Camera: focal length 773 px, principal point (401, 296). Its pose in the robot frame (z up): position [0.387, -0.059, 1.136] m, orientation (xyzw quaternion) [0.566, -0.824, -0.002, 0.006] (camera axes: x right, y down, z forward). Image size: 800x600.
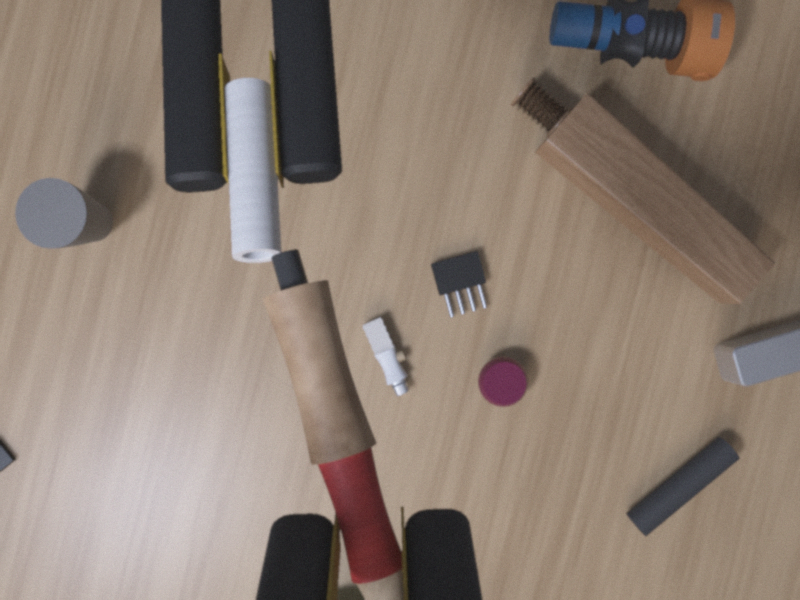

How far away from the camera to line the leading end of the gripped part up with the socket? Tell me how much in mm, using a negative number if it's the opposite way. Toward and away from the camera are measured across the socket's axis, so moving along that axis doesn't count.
6.0
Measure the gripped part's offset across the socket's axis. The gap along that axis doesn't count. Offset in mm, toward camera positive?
6.0 mm
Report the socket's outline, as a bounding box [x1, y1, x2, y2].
[242, 251, 272, 259]
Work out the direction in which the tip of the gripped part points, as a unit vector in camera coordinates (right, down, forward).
[-0.29, -0.96, 0.04]
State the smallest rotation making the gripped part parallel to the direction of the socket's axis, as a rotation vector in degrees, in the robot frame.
[0, 10, -11]
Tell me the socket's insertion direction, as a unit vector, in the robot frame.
[0.94, -0.27, -0.23]
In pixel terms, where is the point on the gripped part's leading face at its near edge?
(285, 250)
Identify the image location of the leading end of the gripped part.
(284, 253)
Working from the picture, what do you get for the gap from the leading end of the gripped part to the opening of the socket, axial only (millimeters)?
1.5
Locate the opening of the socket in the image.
(257, 255)
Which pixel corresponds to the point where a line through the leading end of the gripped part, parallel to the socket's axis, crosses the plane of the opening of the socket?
(284, 245)
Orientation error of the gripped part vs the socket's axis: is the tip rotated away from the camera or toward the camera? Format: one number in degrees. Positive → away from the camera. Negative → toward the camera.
-8
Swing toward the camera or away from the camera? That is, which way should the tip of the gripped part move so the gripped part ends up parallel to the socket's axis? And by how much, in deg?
8° away
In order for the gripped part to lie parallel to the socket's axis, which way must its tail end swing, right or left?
left
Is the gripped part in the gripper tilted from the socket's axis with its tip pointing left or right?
left
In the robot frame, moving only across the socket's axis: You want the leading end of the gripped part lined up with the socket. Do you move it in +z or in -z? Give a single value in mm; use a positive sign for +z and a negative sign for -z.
-5.0
